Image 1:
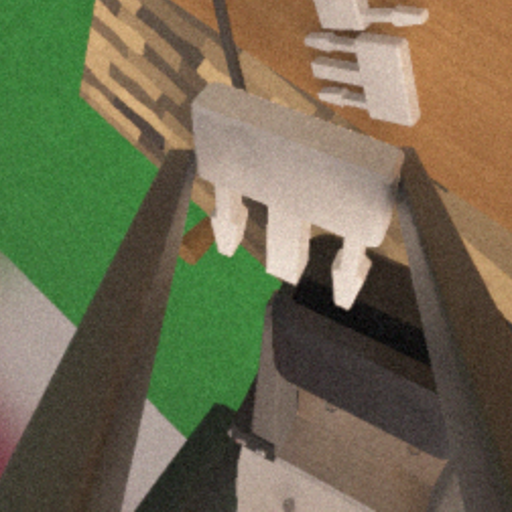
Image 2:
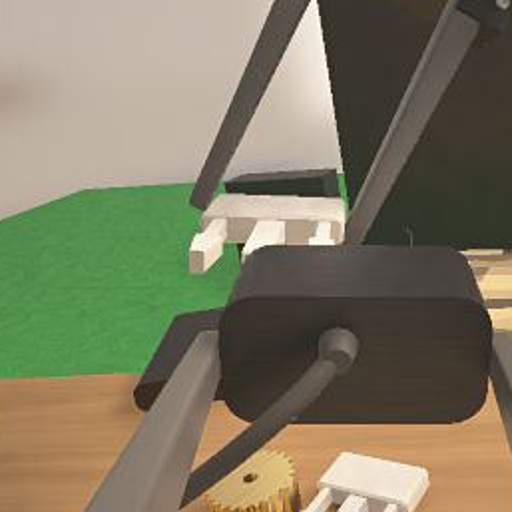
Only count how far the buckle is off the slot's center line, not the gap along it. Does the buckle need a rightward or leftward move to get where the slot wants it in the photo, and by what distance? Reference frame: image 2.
Rightward, 21 mm
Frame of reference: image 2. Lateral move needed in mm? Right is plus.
21 mm
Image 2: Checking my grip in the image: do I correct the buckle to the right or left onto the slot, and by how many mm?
Right, 21 mm
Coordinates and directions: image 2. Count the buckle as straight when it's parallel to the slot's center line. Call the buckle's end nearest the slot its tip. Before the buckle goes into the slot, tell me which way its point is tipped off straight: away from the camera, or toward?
Toward
